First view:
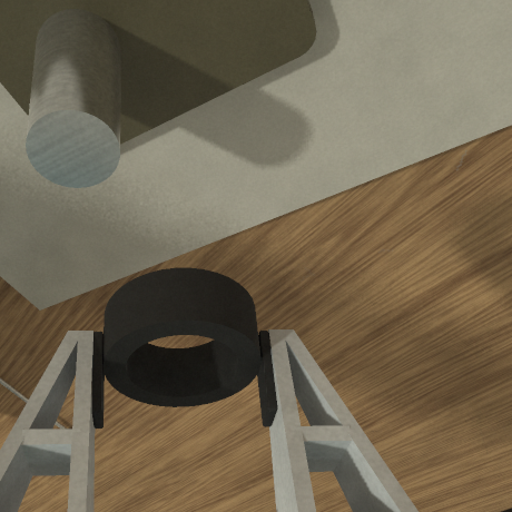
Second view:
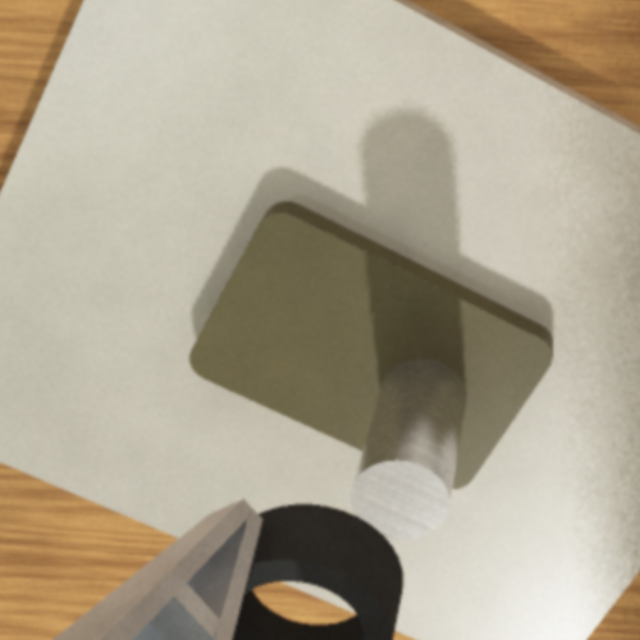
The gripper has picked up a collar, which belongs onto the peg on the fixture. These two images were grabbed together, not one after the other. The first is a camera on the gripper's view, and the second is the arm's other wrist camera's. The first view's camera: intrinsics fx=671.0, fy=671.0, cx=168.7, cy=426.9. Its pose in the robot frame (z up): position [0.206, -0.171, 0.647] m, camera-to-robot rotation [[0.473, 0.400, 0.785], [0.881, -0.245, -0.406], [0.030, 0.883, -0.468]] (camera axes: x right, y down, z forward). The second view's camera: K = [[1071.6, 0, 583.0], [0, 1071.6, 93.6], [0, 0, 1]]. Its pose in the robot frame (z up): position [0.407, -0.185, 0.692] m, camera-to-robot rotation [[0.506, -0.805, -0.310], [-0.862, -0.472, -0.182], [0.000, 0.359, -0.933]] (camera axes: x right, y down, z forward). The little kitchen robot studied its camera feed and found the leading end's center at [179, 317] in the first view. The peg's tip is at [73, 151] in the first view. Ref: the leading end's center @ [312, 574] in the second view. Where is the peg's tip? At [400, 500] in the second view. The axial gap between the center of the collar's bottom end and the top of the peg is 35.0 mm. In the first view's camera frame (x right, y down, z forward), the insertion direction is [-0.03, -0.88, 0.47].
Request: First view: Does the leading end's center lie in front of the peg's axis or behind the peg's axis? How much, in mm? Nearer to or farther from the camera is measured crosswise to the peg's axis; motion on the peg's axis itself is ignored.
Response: 3.9 mm behind

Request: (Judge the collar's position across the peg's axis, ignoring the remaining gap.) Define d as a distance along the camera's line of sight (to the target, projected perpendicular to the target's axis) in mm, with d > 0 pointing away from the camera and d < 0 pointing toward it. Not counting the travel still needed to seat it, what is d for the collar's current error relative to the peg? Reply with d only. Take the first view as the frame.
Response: 3.9
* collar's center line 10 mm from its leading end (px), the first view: [182, 367]
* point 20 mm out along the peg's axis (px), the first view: [69, 231]
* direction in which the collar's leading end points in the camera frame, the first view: [-0.03, -0.88, 0.47]
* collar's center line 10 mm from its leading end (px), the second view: [294, 634]
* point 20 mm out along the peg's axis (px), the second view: [379, 591]
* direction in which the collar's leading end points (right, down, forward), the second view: [0.00, -0.36, 0.93]
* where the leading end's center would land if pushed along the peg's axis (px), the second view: [361, 413]
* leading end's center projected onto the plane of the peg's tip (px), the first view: [173, 170]
